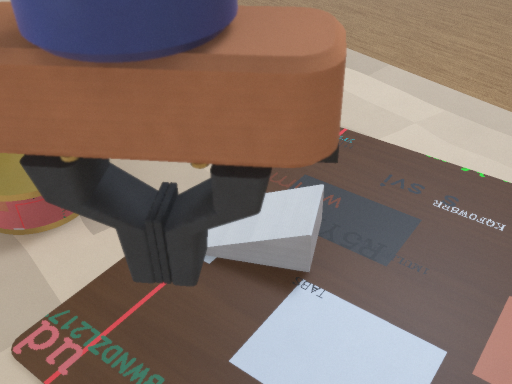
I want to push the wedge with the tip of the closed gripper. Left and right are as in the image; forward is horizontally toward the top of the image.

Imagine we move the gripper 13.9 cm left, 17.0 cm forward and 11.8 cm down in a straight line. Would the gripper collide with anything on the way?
Yes.
